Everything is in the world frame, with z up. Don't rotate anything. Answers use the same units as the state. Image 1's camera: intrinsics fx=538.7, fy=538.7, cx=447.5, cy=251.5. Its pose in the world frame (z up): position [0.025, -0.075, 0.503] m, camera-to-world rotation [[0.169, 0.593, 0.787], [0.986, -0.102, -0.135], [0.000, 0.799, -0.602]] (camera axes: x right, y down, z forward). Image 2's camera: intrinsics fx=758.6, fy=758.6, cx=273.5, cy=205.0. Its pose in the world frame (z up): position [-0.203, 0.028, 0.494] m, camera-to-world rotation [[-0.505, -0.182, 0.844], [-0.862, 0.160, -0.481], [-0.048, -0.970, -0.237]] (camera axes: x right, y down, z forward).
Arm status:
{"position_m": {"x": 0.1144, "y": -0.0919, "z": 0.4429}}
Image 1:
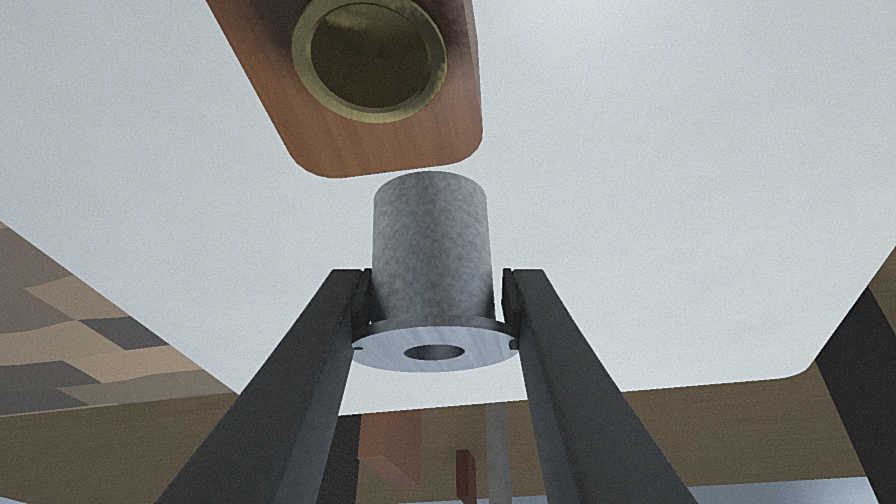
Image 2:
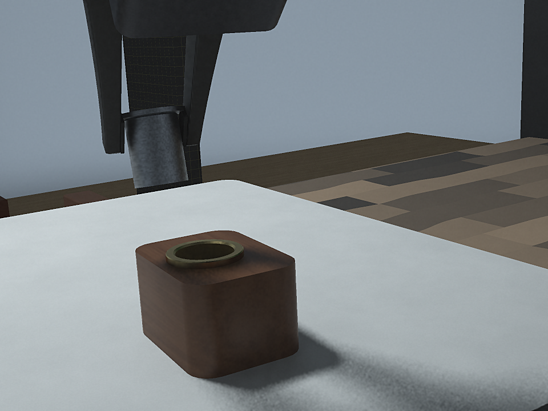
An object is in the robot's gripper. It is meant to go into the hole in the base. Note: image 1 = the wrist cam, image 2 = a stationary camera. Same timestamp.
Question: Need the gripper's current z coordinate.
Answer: 0.4429

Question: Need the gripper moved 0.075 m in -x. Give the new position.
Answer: {"x": 0.0394, "y": -0.0919, "z": 0.4429}
